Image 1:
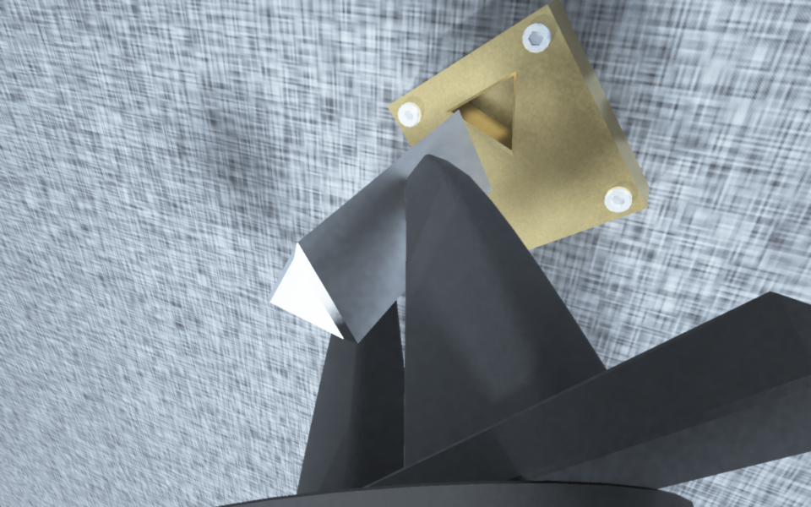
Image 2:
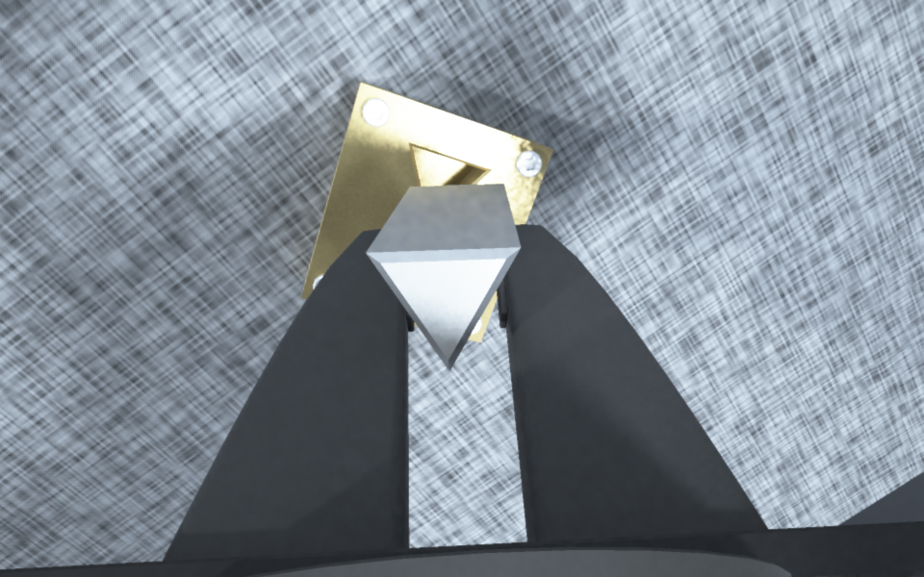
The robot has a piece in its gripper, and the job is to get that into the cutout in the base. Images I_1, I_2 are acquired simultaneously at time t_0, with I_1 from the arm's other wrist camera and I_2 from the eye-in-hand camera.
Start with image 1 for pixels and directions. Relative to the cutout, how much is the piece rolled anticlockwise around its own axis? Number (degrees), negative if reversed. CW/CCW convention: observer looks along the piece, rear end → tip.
21

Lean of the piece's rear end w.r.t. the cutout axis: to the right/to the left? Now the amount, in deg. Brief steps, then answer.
Tip at (457, 154)
50 mm back along its center line: (326, 277)
If it were straight, that would be at (358, 257)
The difference has a component of 38.4 px to the left
At about 5.34 px/mm, that's 38.4 / 5.34 = 7.2 mm
Its rear end leans asin(7.2 / 50) = 8° that way, so its tip points to the right
Answer: 8 degrees left

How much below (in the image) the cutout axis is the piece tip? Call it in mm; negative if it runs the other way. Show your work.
Tip at (457, 154), cutout at (490, 114)
Gap along the axis ≈ 29.4 mm
Pushed straight in, it lands at (491, 118)
Its miss has a component of 4.2 px toward the bottom of the picture
Scale that way ≈ 3.55 px/mm
Offset = 4.2 / 3.55 = 1.2 mm
Answer: 1.2

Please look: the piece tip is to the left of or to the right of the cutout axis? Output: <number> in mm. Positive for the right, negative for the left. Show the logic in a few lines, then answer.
Tip at (457, 154), cutout at (490, 114)
Gap along the axis ≈ 29.4 mm
Pushed straight in, it lands at (491, 118)
Its miss has a component of 1.5 px to the right
Scale that way ≈ 3.52 px/mm
Offset = 1.5 / 3.52 = 0.4 mm
Answer: 0.4

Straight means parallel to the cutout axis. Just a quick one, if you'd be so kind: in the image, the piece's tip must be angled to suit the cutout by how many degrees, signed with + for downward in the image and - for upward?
+7°

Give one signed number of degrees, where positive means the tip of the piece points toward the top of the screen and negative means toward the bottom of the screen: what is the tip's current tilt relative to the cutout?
7
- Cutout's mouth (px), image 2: (443, 181)
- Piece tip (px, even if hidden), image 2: (458, 210)
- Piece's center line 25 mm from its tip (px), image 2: (453, 238)
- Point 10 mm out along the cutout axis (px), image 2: (448, 188)
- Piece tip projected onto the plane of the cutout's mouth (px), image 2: (440, 185)

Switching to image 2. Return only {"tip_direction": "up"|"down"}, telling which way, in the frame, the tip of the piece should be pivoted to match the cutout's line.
{"tip_direction": "up"}

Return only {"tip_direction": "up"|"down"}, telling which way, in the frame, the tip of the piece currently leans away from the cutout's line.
{"tip_direction": "down"}

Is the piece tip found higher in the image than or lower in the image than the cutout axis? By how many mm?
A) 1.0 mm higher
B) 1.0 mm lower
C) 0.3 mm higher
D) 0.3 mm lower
B

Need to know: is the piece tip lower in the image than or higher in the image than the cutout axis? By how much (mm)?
1.0 mm lower
